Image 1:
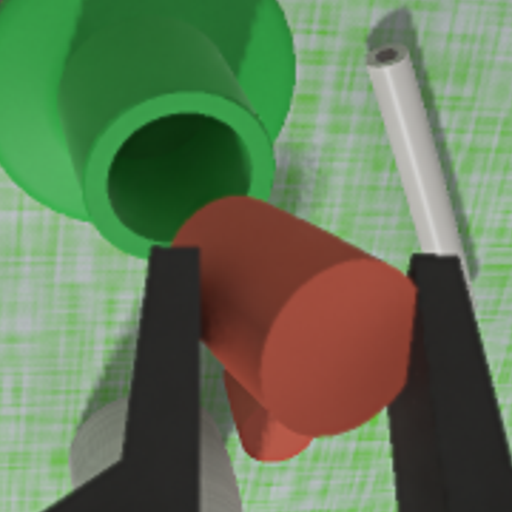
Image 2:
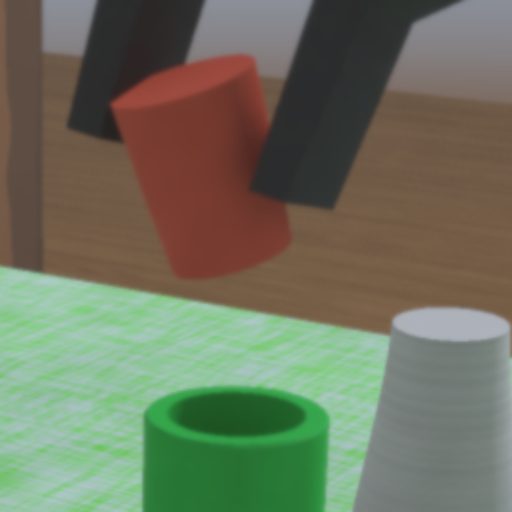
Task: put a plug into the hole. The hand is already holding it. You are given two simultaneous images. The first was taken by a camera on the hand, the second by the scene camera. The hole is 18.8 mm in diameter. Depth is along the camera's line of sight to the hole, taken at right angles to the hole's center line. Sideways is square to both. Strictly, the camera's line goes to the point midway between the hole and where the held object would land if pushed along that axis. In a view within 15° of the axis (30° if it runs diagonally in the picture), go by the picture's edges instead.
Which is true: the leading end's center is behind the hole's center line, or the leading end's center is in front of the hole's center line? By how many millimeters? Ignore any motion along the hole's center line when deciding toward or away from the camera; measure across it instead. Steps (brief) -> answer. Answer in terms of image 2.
Image 2: leading end at x=232, y=255, hole at x=236, y=413
Image 1: leading end at x=229, y=264, hole at x=180, y=179
Let g be the gap along the axis, d the offset away from image 2's camera, and s the offset to the right in image 2
s ≈ -1.3 mm
In image 2 it looks 20.8 mm out along the axis: 0.95 g + 0.33 d = 20.8
In image 1 it looks 10.9 mm out along the axis: 0.51 g + 0.86 d + 0.03 s = 10.9
Solving: g = 22.0 mm, d = -0.3 mm
Answer: in front, 0.3 mm
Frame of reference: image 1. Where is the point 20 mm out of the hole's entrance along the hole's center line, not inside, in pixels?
x=216, y=262
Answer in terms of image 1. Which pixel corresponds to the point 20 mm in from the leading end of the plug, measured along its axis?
x=323, y=334
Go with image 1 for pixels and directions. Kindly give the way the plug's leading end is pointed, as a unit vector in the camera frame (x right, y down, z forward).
[-0.42, -0.40, 0.82]
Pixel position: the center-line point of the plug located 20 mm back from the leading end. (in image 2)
x=190, y=110
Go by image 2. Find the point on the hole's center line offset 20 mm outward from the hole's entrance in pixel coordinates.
x=241, y=270
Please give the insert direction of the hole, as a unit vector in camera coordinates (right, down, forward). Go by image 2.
[0.01, 0.92, 0.38]
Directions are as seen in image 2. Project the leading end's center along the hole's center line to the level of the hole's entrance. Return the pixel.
x=227, y=414
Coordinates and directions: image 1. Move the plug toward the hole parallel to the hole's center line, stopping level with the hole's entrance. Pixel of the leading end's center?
x=187, y=172
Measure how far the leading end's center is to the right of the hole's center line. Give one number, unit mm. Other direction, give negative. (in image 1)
+1.2
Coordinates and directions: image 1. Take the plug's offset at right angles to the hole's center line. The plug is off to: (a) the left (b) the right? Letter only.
b
